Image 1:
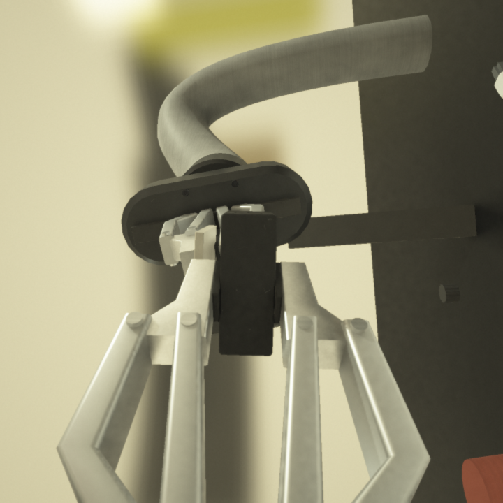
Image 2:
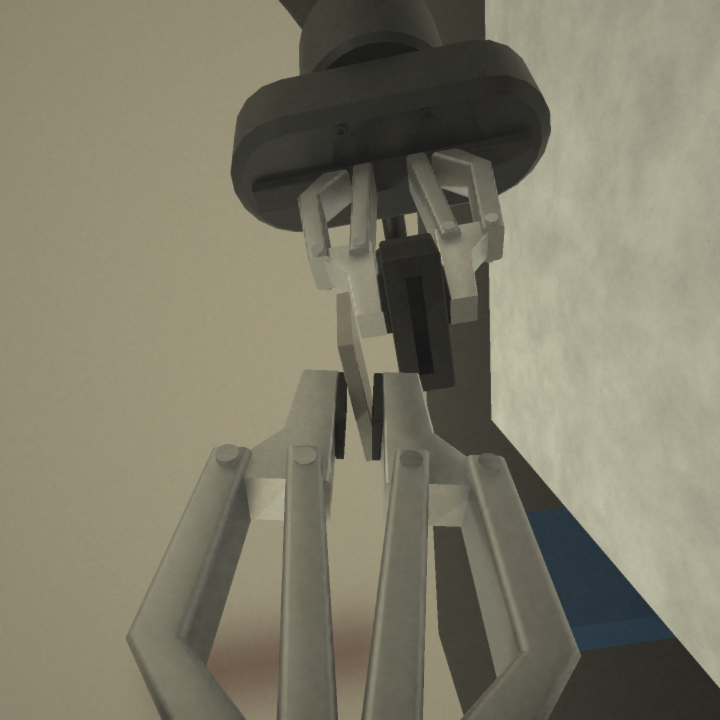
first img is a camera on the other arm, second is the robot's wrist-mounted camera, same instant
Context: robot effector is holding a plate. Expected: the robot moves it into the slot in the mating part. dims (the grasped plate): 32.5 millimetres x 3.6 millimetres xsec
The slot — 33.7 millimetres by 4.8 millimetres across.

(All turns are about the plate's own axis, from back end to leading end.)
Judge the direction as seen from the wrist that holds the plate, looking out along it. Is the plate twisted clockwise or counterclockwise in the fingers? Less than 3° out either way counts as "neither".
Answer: Counterclockwise
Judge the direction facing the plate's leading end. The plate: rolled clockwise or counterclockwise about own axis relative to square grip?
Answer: Clockwise
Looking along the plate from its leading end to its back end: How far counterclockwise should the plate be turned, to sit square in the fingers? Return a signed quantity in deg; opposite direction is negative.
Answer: +13
